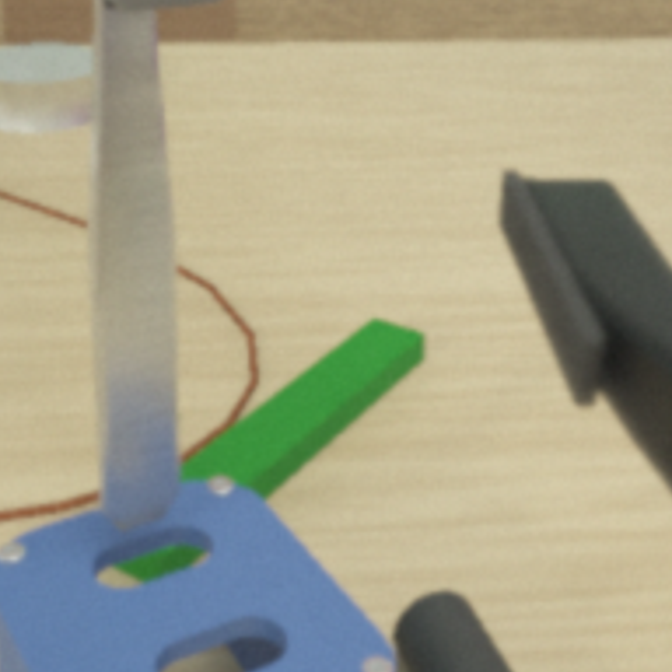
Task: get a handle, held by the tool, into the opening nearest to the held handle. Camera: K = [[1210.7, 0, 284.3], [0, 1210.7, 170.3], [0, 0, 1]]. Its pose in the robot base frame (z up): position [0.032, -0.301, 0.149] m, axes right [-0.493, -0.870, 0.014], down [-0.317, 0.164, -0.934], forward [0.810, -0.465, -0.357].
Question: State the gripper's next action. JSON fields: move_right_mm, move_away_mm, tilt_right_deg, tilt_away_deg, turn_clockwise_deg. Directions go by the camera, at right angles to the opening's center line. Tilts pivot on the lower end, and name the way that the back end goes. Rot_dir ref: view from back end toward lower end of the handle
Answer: {"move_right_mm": 1.8, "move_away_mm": -1.0, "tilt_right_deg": 0, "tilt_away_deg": 0, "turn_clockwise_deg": 0}

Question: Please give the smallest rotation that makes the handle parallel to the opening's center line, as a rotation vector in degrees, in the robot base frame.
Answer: [0, 0, 0]

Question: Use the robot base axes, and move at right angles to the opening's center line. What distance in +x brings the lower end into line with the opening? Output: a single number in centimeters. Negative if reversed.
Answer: -0.16

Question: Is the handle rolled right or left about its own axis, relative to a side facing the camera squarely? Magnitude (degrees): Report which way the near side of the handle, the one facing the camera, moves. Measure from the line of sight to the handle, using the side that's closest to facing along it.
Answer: 22° right

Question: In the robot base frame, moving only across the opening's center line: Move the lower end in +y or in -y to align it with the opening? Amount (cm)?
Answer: 0.13 cm -y

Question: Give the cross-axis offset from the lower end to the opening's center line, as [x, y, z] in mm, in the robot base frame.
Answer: [-1.6, -1.3, 0.0]
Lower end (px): (141, 519)
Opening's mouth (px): (153, 556)
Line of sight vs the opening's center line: 52°
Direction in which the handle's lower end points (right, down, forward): [-0.01, 0.93, 0.36]
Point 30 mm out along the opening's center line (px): (149, 400)

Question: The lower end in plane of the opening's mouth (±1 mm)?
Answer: No
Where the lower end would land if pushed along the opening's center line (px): (142, 552)
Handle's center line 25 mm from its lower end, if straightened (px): (137, 388)
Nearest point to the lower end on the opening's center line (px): (152, 522)
